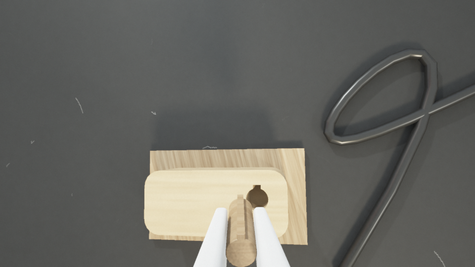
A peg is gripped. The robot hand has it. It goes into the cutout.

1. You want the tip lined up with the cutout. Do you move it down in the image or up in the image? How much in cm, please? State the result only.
0.05 cm up
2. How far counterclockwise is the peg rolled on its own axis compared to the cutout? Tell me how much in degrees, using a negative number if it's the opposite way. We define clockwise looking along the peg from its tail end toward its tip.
-1
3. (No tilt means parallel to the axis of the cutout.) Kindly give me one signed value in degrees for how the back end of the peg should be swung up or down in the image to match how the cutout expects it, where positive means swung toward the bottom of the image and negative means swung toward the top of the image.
-14°
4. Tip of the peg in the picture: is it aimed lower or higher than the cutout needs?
higher
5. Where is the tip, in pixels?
(240, 208)
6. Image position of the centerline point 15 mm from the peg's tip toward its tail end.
(240, 228)
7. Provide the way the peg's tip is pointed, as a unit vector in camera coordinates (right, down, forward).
[0.00, -0.17, 0.98]
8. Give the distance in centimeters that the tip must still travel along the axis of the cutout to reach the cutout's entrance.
Can't tell exactly when looking along the axis: about 1.00 to 2.40 cm. A side view would help.
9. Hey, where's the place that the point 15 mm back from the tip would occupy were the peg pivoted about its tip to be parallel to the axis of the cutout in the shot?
(234, 217)
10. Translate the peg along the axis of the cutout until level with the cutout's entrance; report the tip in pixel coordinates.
(246, 200)
